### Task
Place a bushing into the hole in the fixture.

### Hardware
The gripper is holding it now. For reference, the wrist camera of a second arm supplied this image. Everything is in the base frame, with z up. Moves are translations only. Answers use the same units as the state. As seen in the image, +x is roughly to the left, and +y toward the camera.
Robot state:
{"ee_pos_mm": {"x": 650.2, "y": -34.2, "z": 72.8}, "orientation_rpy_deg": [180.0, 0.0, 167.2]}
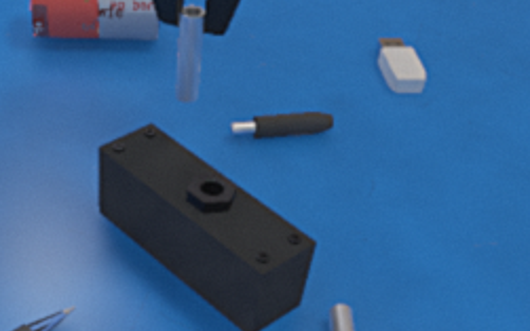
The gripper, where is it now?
{"x": 650.2, "y": -34.2, "z": 72.8}

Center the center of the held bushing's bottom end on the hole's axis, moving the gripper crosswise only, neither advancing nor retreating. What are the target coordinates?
{"x": 636.7, "y": -0.6, "z": 72.8}
